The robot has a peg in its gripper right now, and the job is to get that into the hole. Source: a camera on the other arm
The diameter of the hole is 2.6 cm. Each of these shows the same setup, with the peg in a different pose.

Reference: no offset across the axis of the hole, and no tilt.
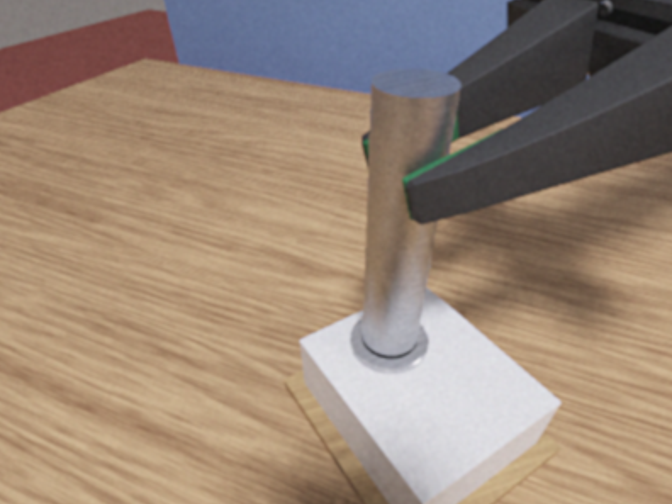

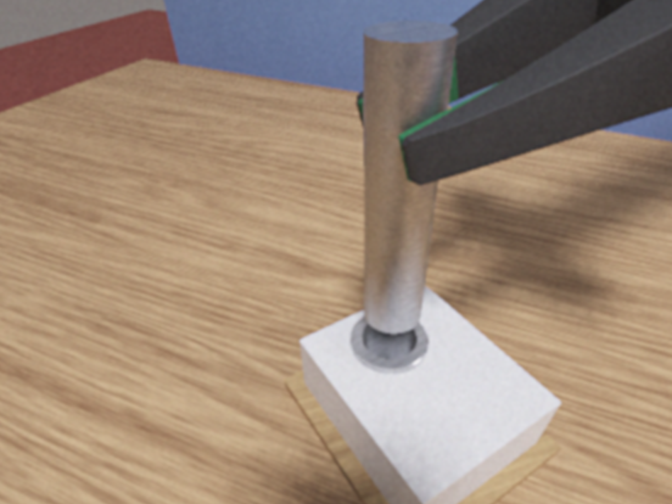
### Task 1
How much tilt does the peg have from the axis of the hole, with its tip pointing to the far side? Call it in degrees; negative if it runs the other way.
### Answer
0

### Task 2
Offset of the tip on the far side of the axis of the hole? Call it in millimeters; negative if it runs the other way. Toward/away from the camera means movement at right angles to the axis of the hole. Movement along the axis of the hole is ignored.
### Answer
2.4

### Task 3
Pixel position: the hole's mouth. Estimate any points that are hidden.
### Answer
[389, 337]

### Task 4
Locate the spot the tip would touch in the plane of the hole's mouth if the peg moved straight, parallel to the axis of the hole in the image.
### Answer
[390, 333]

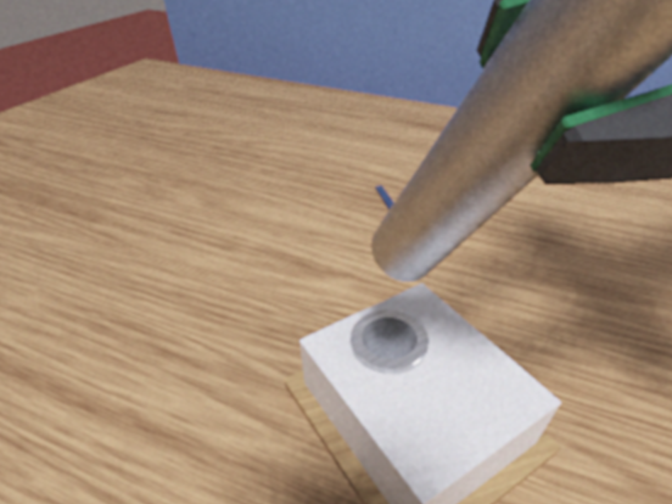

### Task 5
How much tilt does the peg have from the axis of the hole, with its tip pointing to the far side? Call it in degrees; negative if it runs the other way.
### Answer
24

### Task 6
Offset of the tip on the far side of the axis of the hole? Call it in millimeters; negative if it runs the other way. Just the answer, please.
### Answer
-2.7

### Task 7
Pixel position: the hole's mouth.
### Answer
[389, 337]

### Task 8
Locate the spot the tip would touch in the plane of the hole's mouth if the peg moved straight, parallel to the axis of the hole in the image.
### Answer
[393, 342]

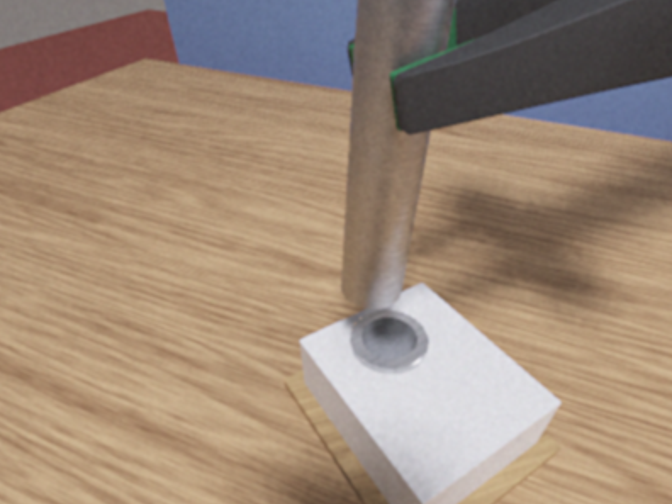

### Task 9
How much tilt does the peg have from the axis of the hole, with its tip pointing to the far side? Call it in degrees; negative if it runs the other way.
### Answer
-2

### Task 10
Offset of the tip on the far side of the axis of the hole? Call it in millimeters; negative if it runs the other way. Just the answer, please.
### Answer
0.3

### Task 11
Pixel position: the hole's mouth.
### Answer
[389, 337]

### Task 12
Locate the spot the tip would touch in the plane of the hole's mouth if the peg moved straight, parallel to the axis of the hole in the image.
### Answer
[368, 334]

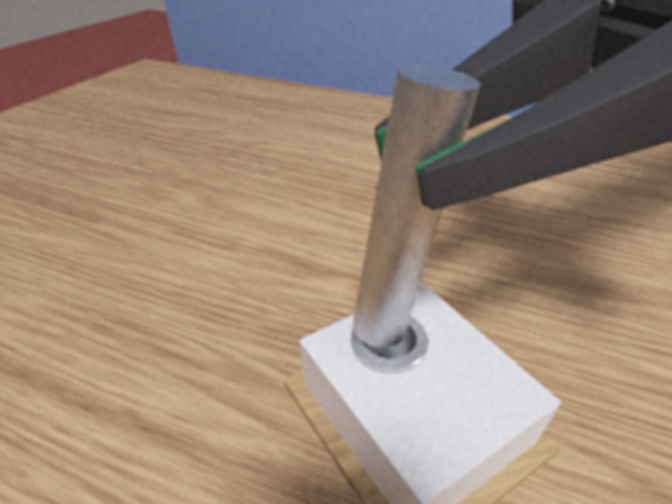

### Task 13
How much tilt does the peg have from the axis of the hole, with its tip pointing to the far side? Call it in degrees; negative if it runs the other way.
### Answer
-4

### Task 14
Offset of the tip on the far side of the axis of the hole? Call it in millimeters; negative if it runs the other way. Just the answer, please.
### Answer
4.2

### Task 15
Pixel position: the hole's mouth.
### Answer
[389, 337]

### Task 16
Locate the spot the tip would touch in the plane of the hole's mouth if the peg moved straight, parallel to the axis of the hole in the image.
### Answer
[379, 329]

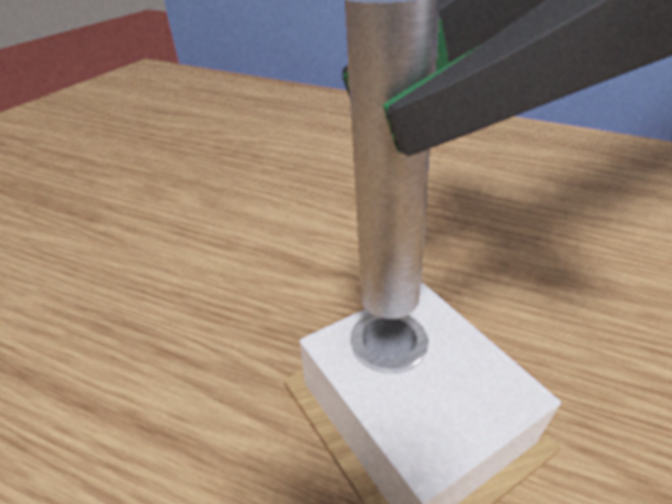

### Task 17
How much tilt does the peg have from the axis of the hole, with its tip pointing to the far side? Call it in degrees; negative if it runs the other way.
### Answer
-1

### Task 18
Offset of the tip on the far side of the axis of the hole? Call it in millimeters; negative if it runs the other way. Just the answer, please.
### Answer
3.2

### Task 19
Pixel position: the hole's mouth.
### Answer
[389, 337]

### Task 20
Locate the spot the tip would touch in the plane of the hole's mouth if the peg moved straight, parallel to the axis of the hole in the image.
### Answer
[387, 331]

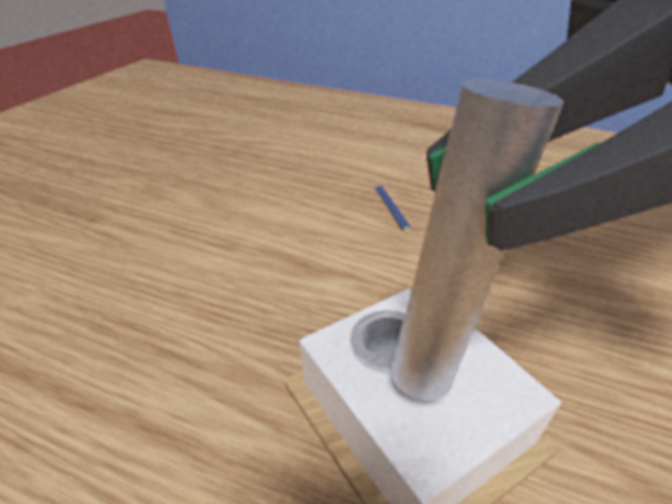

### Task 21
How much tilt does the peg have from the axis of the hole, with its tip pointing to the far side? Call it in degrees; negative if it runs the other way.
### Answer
-7

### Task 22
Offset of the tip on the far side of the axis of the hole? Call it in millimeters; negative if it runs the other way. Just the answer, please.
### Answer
-23.8

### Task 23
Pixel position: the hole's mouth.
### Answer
[389, 337]

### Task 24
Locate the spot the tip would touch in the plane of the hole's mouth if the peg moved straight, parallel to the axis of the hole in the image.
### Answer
[420, 384]

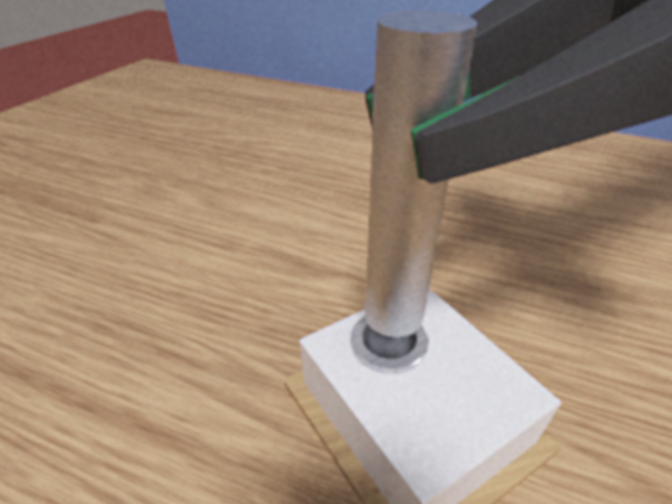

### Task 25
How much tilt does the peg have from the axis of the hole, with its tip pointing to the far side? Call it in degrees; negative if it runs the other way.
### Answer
0

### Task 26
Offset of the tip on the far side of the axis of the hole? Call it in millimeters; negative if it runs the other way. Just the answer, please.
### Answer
-2.5

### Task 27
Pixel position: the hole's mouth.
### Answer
[389, 337]

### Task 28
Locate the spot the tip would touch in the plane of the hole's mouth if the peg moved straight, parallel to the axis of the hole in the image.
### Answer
[391, 341]
